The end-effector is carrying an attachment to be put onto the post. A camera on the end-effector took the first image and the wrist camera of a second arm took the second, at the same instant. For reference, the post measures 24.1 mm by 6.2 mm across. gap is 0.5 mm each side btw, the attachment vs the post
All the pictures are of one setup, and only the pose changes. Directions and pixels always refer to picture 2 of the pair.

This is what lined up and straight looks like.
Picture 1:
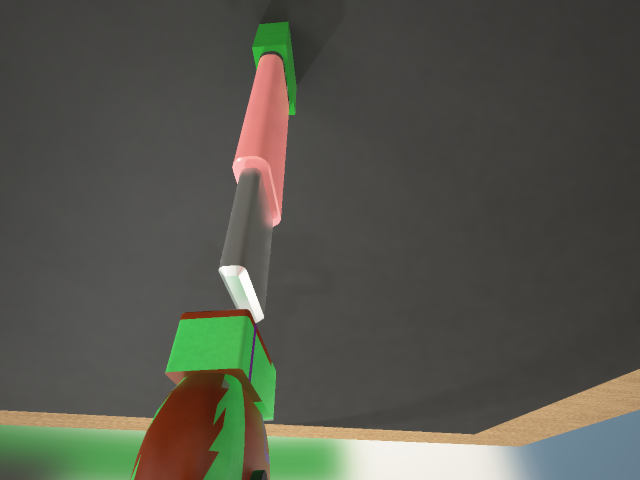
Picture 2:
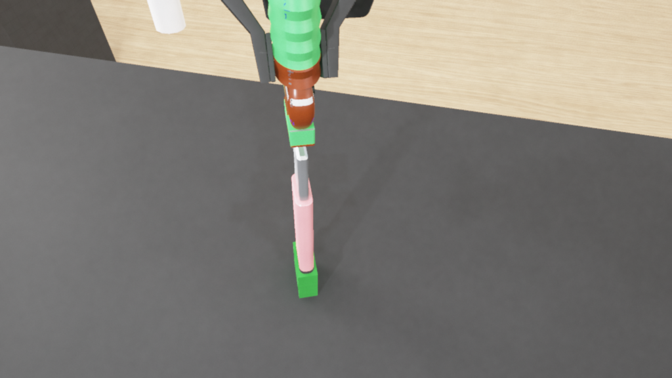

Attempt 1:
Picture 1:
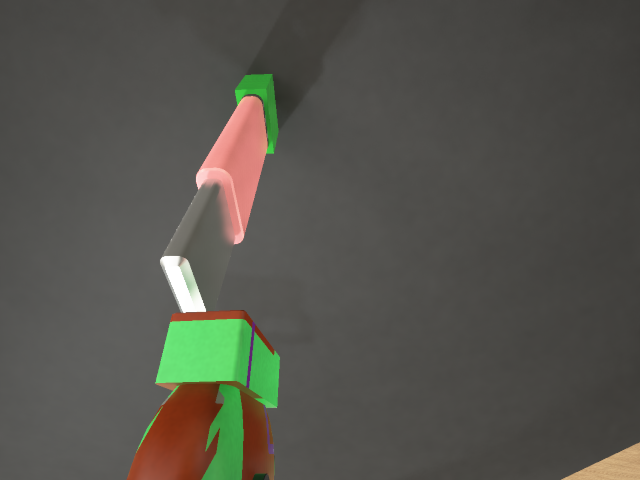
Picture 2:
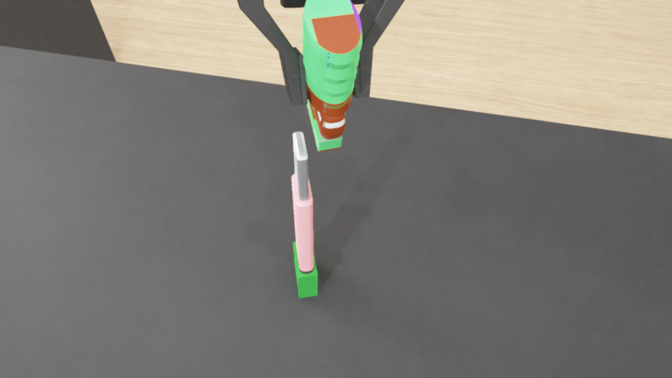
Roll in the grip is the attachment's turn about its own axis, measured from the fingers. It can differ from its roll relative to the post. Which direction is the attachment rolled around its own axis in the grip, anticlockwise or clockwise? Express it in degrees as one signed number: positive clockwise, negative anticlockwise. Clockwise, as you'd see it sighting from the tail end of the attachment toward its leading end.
-2

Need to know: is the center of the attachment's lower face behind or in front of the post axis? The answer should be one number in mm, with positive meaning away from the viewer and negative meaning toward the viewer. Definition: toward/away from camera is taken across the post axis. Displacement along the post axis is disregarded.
1.9

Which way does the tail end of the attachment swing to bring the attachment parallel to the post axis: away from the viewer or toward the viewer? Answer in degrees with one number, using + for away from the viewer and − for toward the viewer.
19

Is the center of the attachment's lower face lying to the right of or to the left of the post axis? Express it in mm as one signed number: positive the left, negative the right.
-13.5

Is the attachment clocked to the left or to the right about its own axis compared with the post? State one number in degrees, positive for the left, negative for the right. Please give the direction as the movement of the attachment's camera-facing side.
-4

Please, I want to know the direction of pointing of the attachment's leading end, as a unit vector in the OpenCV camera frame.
[-0.08, 0.38, 0.92]

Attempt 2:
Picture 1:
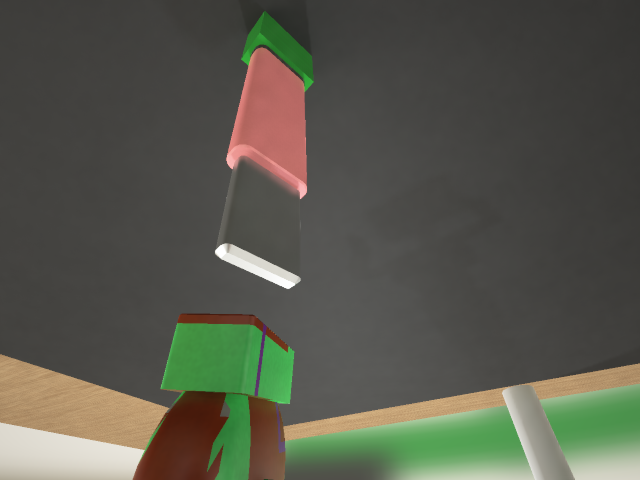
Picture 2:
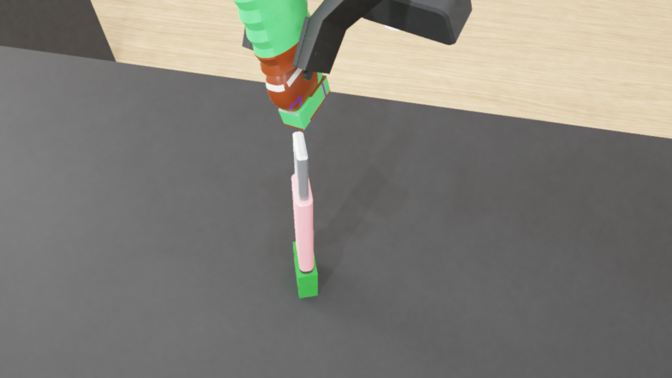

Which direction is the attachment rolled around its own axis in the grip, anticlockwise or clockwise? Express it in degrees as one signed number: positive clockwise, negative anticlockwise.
-4

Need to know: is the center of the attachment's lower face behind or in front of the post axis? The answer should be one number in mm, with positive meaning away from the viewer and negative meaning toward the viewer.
5.7

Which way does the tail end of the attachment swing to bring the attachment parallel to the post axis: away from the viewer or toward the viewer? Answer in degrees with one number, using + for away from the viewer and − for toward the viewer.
7

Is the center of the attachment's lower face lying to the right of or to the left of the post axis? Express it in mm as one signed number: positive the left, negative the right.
-5.1

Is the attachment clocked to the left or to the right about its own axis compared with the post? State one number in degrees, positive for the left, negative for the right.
39

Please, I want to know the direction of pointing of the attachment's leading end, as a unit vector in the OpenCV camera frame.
[0.18, 0.55, 0.81]

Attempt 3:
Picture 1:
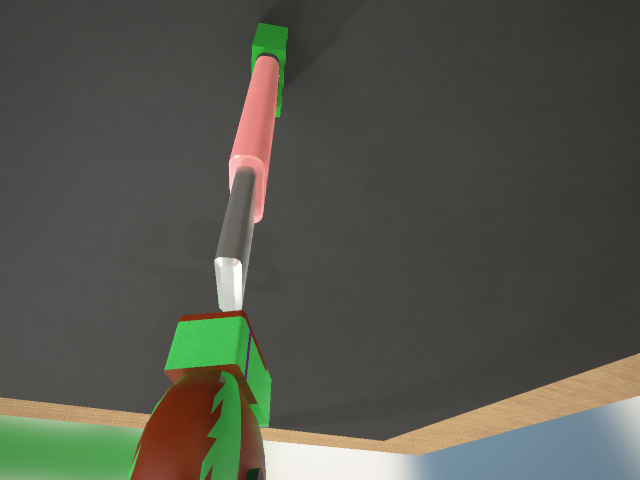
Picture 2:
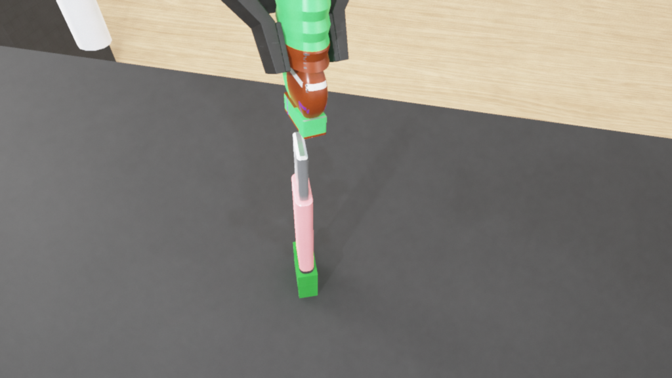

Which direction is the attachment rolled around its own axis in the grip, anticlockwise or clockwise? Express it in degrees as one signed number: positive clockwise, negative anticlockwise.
0

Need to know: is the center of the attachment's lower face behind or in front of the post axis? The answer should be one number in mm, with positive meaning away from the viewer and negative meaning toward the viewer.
0.4

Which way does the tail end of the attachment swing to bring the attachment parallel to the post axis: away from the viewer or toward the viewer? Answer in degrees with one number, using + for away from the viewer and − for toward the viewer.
-5

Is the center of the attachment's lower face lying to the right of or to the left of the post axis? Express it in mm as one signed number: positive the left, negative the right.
-3.1

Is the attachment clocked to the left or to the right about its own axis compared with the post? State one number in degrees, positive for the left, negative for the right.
-13

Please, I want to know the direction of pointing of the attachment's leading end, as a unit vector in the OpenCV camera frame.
[-0.03, 0.73, 0.68]
